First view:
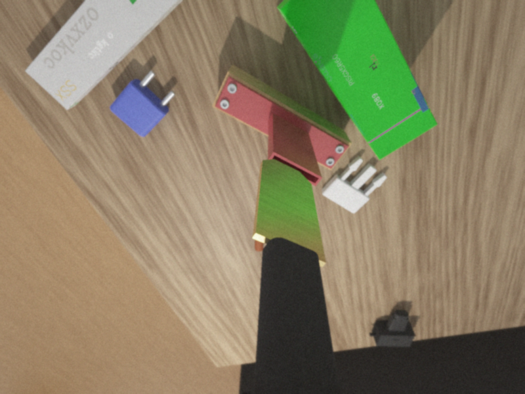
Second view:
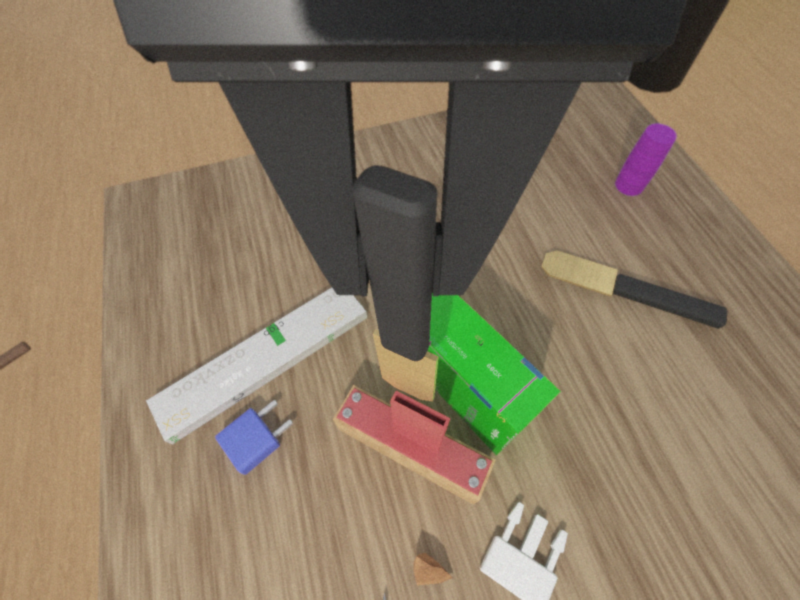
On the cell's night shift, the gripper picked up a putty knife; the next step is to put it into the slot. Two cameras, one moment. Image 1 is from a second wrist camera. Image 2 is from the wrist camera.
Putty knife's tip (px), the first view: (286, 166)
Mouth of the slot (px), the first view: (295, 169)
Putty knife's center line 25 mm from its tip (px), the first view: (287, 193)
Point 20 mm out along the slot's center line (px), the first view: (298, 189)
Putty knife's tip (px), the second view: (408, 392)
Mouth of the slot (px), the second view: (419, 409)
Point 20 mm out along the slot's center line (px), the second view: (421, 398)
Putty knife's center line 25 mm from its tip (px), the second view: (407, 375)
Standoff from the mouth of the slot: 8.6 mm
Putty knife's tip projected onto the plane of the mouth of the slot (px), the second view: (408, 397)
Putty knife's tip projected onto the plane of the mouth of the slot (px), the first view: (285, 158)
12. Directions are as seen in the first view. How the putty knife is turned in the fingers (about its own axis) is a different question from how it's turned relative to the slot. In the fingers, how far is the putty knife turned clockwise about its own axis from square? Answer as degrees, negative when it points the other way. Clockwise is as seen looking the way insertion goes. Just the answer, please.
26
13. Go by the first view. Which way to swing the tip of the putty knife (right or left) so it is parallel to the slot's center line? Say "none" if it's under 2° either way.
none
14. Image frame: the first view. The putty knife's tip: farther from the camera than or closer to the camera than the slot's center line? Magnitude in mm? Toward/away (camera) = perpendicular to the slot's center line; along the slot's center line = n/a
7.5 mm closer
